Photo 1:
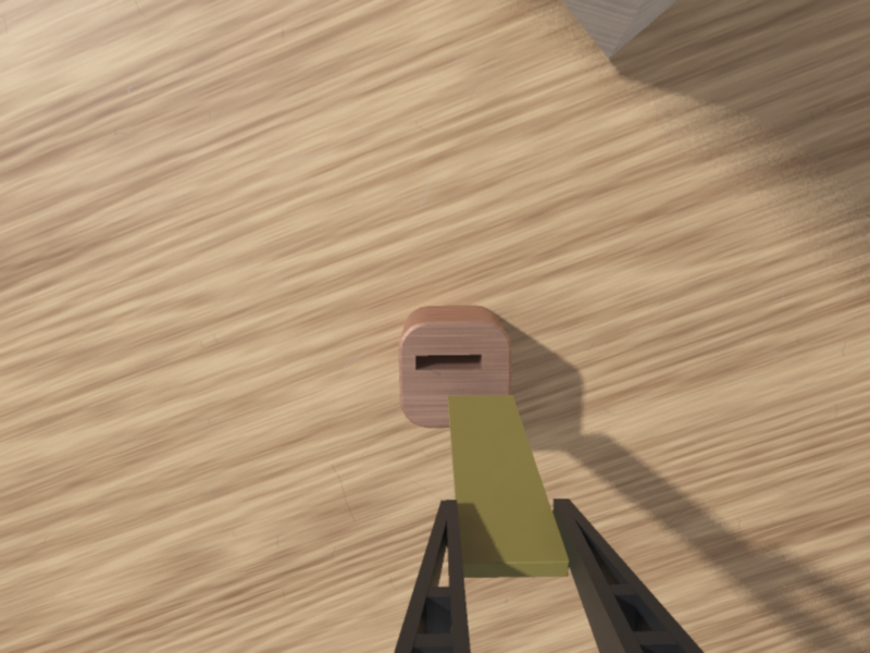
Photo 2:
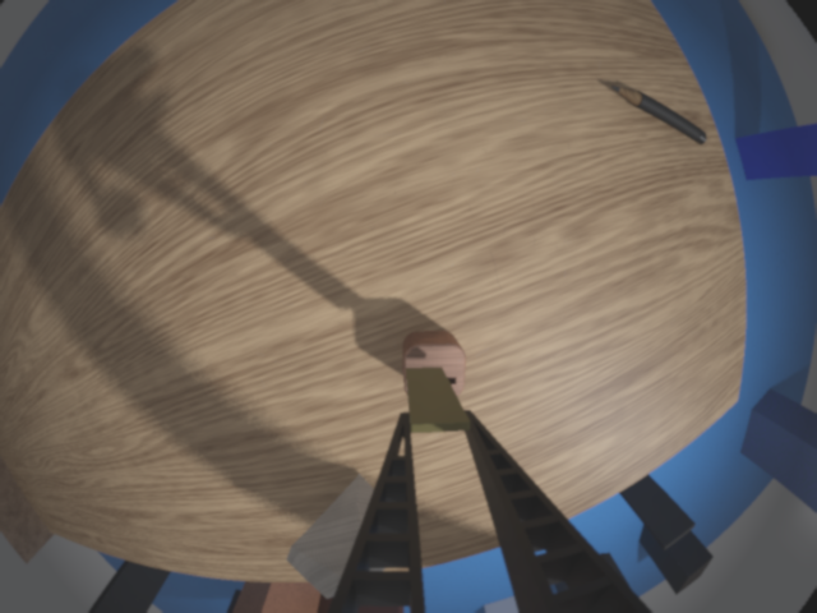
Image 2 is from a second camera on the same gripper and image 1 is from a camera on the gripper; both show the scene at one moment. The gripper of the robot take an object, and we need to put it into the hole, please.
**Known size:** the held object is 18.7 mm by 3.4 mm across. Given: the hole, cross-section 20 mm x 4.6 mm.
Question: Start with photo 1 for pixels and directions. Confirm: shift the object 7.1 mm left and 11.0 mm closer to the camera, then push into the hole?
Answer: No. Swing the object's rear end 6.1° closer to the camera, pivoting on its tip. Then make that move, and slide it straight in.
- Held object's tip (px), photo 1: [480, 400]
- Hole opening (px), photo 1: [448, 362]
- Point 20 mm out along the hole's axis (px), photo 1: [450, 382]
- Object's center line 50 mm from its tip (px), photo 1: [502, 508]
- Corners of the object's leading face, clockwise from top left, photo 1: [447, 395], [512, 394], [512, 405], [448, 405]
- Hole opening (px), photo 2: [438, 381]
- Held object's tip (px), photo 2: [423, 370]
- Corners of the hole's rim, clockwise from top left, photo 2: [420, 378], [456, 377], [456, 384], [420, 385]
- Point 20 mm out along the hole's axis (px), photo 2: [443, 397]
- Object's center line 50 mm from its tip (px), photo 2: [434, 407]
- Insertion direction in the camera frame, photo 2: [0.00, -0.21, 0.98]
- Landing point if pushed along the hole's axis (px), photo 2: [422, 365]
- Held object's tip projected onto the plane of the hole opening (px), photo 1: [478, 392]
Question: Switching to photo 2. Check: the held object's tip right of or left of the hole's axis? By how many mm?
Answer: Left, 6.0 mm
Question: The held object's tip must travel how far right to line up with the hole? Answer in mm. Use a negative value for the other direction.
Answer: 6.0
